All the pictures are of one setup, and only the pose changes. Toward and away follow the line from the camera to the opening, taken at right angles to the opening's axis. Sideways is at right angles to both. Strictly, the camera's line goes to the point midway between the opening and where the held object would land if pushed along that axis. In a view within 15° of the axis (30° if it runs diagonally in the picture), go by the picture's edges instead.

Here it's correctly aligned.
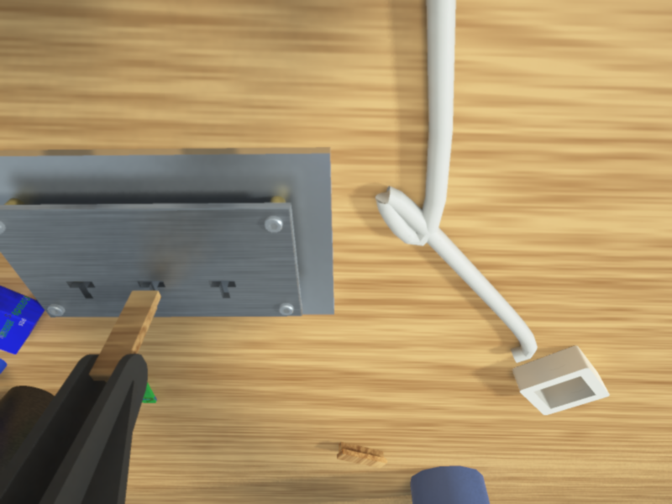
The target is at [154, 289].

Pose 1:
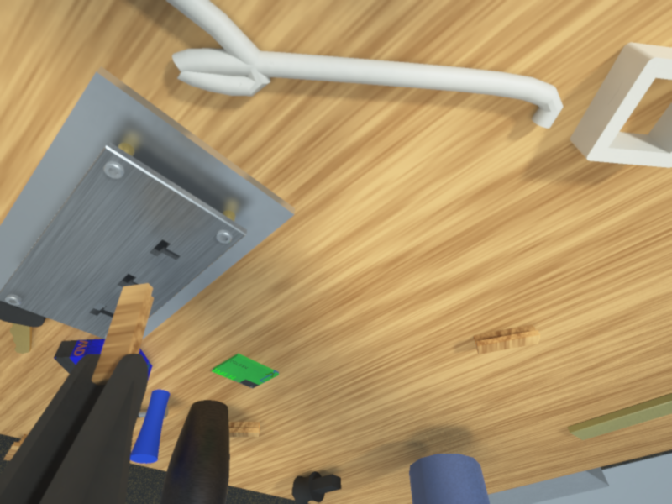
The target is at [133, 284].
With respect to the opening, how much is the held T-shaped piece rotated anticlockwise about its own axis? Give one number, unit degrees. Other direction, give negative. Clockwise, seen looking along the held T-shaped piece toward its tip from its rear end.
-33
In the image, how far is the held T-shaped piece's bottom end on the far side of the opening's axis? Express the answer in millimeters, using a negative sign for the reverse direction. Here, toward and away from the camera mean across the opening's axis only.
-20.6
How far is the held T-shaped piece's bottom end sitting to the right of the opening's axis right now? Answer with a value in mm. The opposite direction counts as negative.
3.9
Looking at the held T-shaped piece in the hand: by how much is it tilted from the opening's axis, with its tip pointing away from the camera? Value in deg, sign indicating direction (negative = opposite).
-6
